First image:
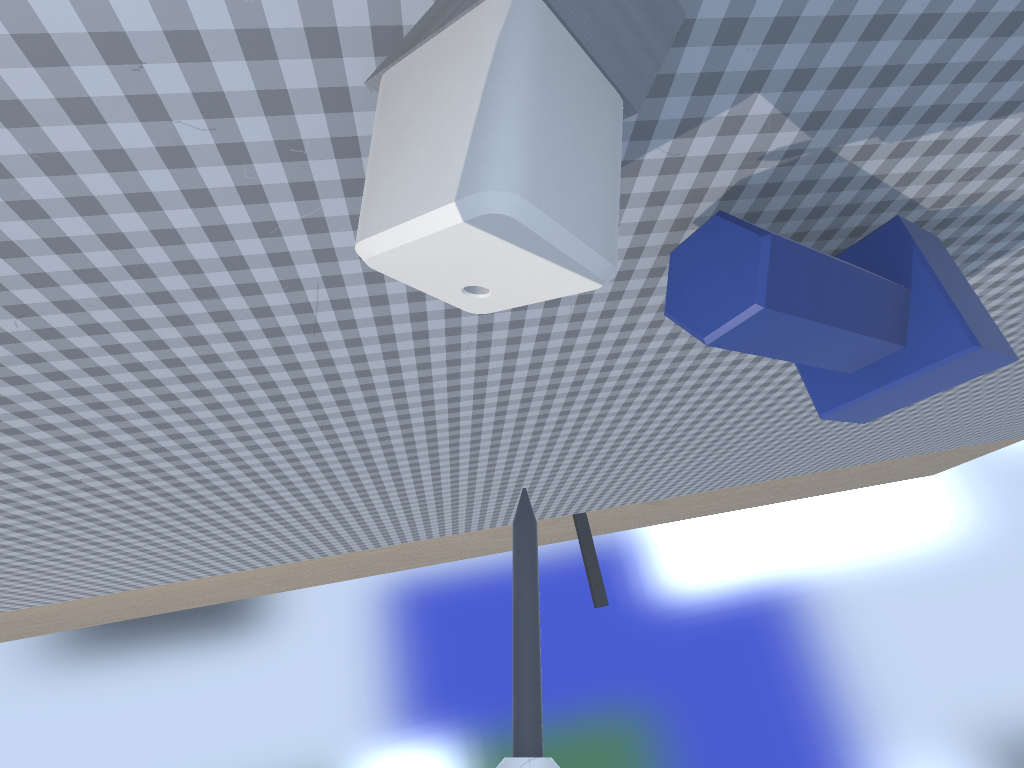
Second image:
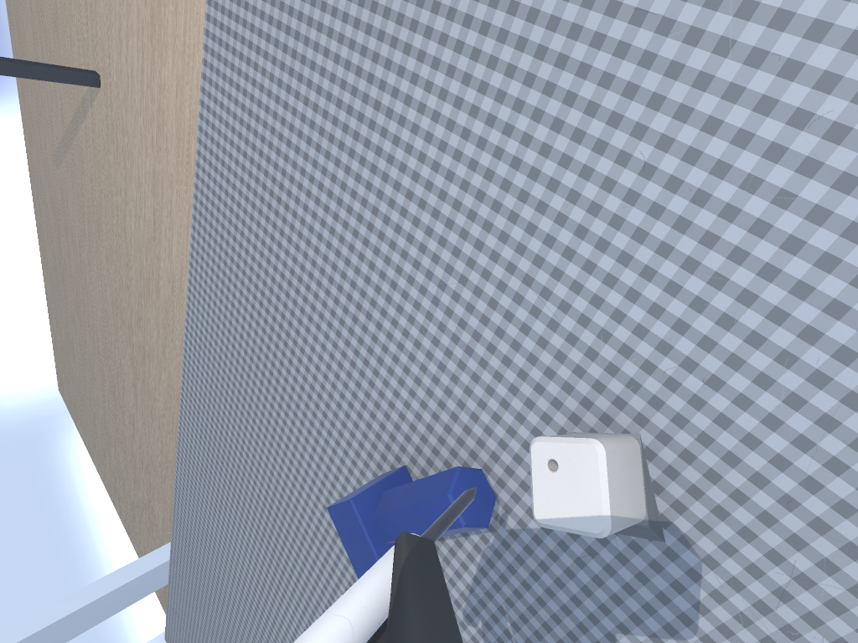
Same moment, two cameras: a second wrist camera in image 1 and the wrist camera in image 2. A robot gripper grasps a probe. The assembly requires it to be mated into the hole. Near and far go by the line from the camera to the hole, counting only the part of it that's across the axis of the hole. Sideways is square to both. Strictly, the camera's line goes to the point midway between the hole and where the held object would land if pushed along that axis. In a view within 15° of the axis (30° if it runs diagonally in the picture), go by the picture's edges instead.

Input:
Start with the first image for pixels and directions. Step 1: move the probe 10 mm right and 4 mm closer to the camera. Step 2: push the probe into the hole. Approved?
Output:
No. That move goes the wrong way. Tilt the probe's rear end 3° left and 21° farther from the camera, pivoting on its tip. Move the probe 10 mm left and 4 mm closer to the camera. Then slide it straight in.
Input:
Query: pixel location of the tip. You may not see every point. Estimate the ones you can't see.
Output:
(524,488)
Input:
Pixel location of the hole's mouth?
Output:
(476,292)
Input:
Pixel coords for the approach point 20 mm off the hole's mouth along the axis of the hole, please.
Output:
(464,417)
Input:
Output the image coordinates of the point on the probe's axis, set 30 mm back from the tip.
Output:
(527,718)
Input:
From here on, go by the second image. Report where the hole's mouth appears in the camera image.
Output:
(552,465)
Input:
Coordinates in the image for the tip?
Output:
(476,488)
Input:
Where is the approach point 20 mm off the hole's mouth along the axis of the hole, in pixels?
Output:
(518,471)
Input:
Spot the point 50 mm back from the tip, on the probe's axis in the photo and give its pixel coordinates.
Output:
(382,587)
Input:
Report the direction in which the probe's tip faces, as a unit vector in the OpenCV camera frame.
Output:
[0.50, -0.13, 0.86]
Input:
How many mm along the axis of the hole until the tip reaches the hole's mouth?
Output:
30 mm
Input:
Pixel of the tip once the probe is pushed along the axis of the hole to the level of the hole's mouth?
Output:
(529,478)
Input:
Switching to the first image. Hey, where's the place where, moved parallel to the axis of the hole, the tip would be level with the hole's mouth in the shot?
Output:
(537,306)
